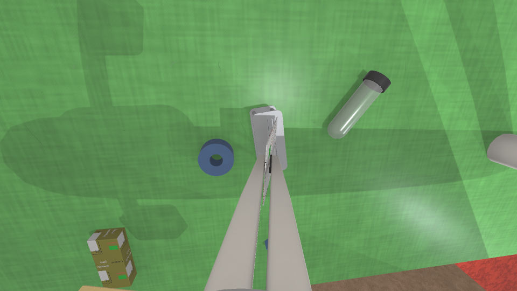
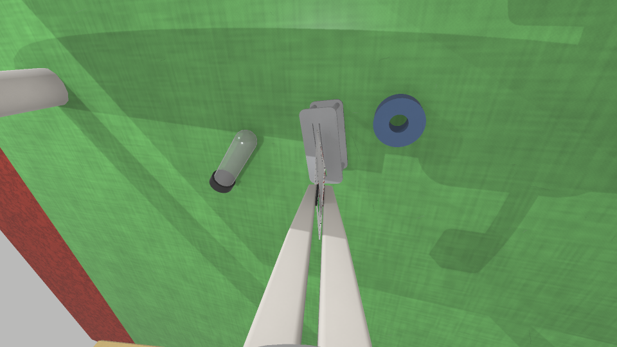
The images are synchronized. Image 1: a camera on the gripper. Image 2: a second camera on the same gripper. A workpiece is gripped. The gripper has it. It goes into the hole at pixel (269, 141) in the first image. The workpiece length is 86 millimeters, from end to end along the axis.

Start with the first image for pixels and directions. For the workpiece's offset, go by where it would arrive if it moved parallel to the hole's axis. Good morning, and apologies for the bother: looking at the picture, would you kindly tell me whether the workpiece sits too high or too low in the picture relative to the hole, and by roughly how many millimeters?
Too high, by 4.1 mm

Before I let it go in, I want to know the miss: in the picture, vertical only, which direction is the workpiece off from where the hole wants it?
Up

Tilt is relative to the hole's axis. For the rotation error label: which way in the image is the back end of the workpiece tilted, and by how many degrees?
Left, 17°

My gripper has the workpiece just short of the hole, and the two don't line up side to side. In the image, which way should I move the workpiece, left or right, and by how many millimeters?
Left, 5.7 mm

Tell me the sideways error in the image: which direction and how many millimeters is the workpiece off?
Right, 5.7 mm

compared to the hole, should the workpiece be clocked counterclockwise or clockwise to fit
counterclockwise

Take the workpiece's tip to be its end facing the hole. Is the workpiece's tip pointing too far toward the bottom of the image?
No

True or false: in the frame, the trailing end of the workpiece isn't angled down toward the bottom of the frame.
False
